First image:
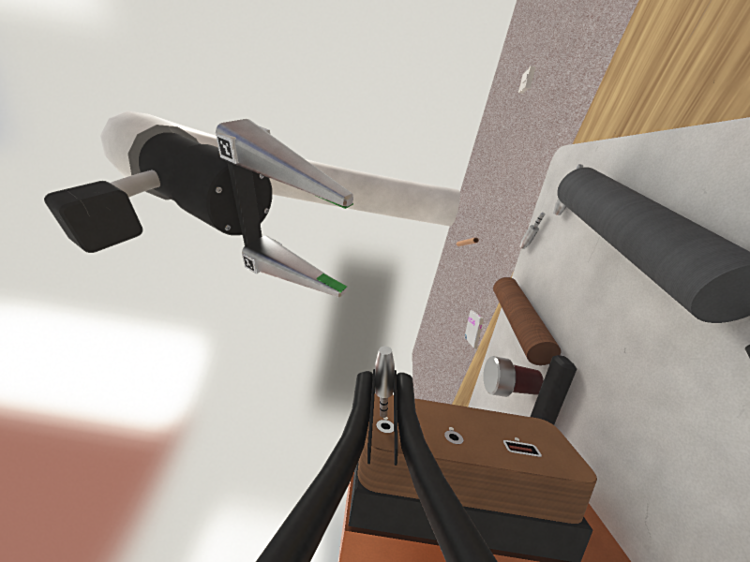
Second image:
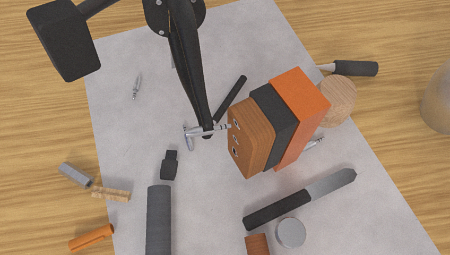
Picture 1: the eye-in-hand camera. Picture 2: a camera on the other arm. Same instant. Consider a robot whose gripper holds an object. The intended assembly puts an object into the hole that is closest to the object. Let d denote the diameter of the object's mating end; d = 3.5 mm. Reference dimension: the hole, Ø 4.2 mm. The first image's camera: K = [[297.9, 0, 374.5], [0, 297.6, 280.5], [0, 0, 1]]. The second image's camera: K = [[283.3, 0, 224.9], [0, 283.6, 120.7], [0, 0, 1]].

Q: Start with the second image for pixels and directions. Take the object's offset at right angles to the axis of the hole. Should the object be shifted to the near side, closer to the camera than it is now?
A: No
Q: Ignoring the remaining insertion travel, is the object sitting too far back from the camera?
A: No.
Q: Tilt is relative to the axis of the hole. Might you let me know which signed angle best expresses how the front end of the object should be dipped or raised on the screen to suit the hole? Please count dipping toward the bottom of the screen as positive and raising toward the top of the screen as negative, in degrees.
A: -16°
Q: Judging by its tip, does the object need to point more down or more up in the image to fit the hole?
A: up
